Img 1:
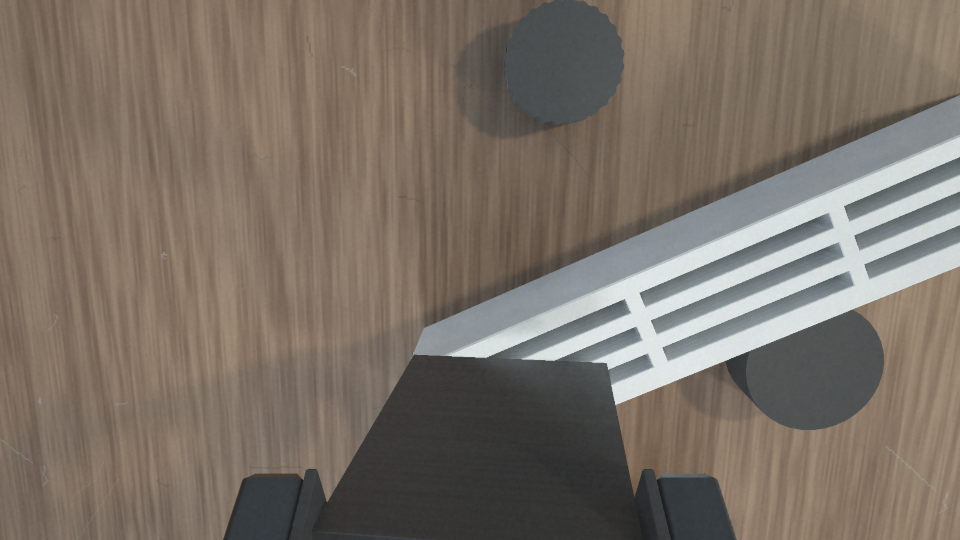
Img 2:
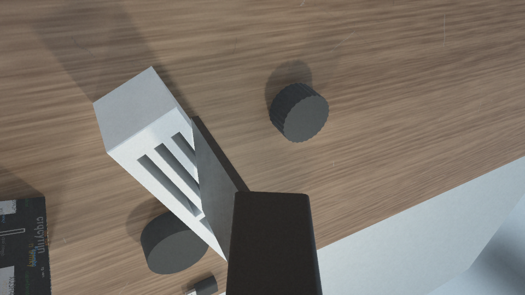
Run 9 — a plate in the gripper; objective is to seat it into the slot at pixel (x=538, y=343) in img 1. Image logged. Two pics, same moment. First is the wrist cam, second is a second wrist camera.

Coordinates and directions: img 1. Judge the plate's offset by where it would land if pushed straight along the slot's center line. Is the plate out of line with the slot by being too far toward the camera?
No
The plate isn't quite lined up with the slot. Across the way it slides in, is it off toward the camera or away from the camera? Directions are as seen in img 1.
away
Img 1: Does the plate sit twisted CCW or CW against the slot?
It sits twisted 25° CW.
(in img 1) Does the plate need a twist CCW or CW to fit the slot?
It needs a 25° twist CCW.
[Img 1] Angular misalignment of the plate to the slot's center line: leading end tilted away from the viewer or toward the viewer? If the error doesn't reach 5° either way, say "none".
none
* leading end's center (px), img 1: (508, 363)
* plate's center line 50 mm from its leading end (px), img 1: (491, 456)
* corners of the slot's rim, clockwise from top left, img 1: (449, 373), (624, 299), (630, 313), (455, 386)
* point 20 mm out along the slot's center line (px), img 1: (543, 368)
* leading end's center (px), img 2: (200, 166)
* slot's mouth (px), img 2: (203, 169)
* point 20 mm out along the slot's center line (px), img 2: (218, 194)
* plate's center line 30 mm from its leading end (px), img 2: (222, 206)
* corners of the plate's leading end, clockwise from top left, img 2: (190, 117), (198, 115), (208, 207), (202, 209)
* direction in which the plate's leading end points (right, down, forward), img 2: [-0.44, -0.50, 0.74]
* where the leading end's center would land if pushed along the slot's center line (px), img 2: (195, 157)
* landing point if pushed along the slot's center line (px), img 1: (508, 355)
